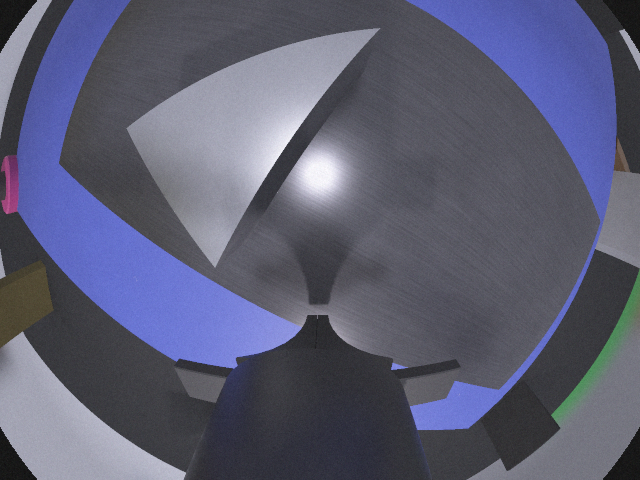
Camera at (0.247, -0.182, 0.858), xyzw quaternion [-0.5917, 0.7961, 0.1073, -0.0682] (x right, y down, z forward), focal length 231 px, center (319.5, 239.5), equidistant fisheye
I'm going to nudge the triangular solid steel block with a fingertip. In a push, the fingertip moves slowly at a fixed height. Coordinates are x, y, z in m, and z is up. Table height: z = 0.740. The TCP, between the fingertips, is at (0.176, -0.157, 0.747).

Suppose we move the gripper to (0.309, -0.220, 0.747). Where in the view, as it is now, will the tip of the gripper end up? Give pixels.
(359, 50)

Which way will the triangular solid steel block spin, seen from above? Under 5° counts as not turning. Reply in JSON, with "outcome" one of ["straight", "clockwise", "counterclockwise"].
{"outcome": "counterclockwise"}

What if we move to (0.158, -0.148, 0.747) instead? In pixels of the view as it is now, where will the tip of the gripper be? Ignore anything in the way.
(312, 345)

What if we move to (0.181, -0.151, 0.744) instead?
(305, 312)
